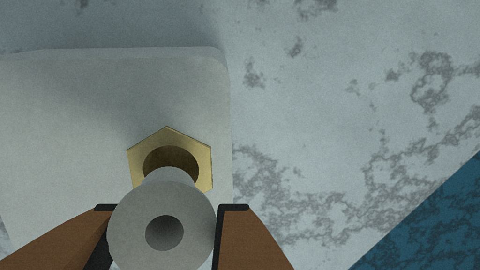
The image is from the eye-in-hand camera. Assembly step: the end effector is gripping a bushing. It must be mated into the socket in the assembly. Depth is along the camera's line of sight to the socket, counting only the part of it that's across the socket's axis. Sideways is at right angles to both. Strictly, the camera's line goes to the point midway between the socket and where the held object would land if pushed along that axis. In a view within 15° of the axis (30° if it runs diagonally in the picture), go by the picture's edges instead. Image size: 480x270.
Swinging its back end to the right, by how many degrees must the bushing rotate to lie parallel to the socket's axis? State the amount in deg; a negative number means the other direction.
-4
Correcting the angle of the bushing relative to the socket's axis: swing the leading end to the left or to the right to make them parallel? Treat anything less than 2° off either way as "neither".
right
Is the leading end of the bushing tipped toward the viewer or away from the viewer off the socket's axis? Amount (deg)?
away, 17°
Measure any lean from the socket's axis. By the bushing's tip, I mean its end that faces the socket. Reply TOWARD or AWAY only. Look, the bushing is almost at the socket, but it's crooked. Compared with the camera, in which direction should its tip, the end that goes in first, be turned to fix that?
TOWARD
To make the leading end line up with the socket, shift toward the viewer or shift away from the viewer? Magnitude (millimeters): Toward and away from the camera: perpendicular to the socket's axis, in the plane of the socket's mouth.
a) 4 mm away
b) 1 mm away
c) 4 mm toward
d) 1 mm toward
c
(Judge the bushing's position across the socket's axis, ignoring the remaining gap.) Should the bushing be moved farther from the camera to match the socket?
No
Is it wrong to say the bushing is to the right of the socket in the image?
No
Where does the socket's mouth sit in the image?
[171, 170]
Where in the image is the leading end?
[168, 193]
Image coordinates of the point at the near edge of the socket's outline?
[178, 146]
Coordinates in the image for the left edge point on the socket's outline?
[143, 162]
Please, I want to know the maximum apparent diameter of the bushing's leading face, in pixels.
58 px
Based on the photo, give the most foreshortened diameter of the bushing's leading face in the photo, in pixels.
53 px
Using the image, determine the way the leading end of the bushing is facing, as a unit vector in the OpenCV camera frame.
[-0.23, -0.12, 0.97]
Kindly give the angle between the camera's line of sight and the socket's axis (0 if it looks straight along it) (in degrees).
30°
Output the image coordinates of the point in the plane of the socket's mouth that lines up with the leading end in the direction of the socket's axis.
[172, 179]
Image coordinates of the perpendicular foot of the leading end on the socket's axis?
[166, 184]
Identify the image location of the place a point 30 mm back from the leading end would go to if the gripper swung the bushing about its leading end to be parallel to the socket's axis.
[147, 259]
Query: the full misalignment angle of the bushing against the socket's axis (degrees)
17°
